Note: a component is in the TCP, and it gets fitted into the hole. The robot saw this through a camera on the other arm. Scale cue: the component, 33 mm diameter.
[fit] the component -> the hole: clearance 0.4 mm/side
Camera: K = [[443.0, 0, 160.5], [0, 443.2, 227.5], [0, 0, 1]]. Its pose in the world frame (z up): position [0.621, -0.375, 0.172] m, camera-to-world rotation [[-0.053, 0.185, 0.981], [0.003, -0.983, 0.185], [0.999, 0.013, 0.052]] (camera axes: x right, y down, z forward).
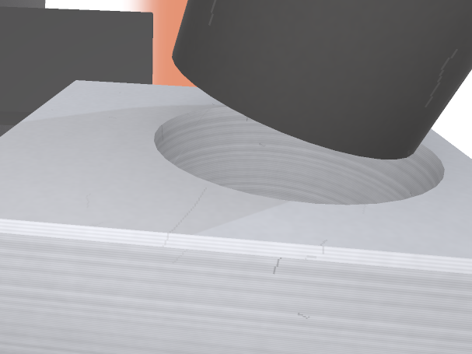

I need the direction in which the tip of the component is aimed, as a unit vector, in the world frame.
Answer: [0.72, -0.66, -0.24]
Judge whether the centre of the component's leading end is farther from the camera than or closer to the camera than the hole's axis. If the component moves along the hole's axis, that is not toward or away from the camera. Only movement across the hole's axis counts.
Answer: farther
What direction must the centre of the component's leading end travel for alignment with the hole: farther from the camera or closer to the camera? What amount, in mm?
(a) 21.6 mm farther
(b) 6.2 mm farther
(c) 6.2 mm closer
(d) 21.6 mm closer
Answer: c
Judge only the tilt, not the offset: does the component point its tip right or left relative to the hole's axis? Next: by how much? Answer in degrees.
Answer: left, 16°
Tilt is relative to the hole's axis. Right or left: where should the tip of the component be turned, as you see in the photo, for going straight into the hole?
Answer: right
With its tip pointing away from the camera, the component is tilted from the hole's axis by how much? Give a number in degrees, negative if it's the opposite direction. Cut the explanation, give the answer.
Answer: 1
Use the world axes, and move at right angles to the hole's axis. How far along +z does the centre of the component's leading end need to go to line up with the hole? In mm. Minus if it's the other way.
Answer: -1.2
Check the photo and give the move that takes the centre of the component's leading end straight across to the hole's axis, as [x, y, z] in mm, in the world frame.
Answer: [-4.6, -4.0, -1.2]
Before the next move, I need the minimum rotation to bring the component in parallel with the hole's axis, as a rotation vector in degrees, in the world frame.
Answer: [-11, -9, -6]
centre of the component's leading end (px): (292, 92)
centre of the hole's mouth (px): (290, 142)
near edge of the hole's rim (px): (281, 199)
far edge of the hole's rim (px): (295, 108)
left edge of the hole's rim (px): (160, 126)
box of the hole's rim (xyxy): [154, 106, 444, 204]
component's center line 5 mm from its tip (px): (310, 54)
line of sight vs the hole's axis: 72°
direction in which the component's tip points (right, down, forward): [-0.28, 0.77, 0.57]
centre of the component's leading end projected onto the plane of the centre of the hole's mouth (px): (286, 127)
